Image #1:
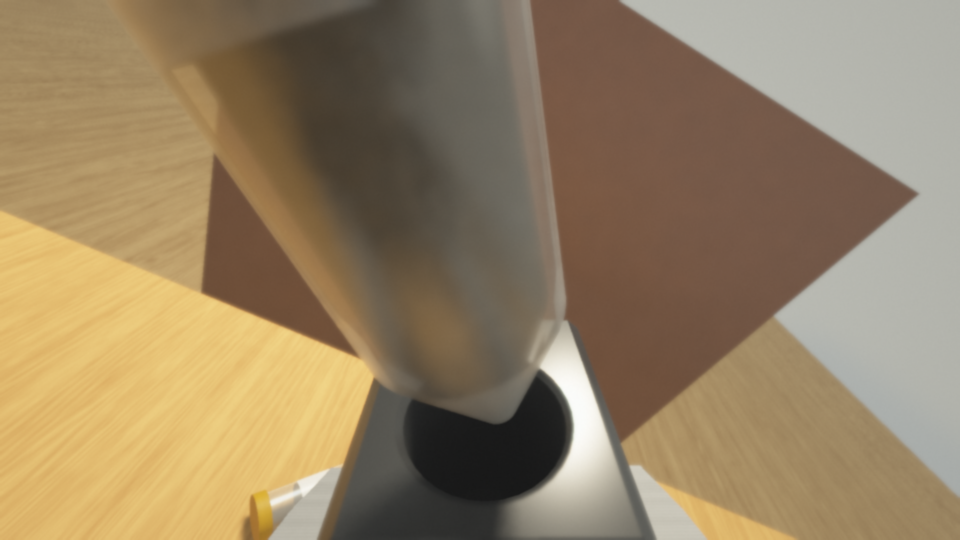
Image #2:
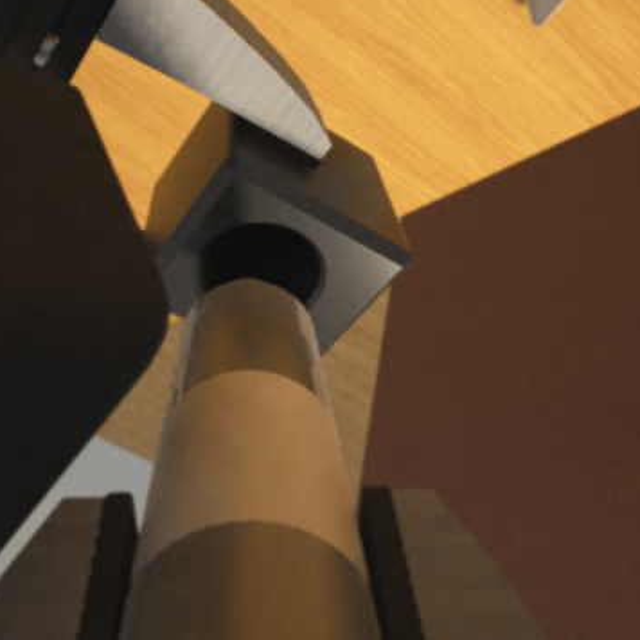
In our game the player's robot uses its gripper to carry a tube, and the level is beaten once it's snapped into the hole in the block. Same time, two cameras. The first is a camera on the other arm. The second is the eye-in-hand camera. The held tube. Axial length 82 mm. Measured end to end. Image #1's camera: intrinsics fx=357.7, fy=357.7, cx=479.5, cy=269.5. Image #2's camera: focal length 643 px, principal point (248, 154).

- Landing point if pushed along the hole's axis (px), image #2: (247, 280)
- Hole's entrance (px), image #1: (484, 412)
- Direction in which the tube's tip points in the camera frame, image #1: [0.23, 0.76, 0.61]

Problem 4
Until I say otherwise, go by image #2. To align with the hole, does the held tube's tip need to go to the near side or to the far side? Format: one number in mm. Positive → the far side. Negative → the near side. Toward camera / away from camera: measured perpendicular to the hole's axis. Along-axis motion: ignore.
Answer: -1

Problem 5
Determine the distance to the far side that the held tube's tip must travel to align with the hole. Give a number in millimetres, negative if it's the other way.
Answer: -1
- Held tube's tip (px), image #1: (497, 404)
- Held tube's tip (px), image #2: (247, 291)
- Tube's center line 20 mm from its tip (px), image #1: (453, 287)
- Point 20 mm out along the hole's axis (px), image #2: (264, 364)

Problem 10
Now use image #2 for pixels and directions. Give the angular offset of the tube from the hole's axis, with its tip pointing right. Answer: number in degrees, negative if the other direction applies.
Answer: 0
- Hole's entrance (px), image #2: (259, 277)
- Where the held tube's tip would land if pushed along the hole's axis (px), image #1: (497, 421)
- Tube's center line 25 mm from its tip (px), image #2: (248, 372)
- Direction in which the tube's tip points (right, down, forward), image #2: [0.00, -0.22, 0.98]

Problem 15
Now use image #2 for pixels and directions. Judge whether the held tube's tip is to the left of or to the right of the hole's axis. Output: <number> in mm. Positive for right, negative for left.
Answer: -2

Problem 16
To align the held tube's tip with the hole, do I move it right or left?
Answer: Right

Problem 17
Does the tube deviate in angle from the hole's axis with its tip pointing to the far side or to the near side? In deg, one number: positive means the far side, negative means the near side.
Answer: 16
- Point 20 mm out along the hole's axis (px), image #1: (482, 283)

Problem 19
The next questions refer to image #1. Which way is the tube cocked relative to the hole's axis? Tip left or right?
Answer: Right

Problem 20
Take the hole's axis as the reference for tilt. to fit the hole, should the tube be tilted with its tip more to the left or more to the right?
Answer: left

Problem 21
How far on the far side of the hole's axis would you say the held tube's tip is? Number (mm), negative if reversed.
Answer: -1

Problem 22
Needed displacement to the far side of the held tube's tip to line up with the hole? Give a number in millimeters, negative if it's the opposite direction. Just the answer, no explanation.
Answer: 1
